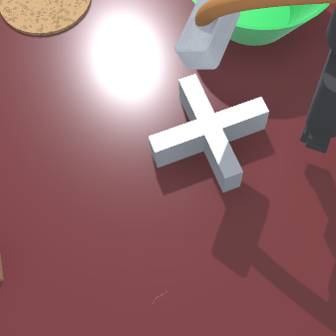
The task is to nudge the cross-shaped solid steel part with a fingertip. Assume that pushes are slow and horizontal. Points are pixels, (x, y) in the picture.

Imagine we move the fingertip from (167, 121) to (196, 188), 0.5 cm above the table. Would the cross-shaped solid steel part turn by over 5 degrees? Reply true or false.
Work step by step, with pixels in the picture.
In the picture, it goes mostly down.
The center of mass is at (209, 132). Projected to the push's height, it's at (208, 138).
The push's line passes left of the center of mass.
Pushing down, left of the center of mass, turns it counterclockwise.
Answer: true
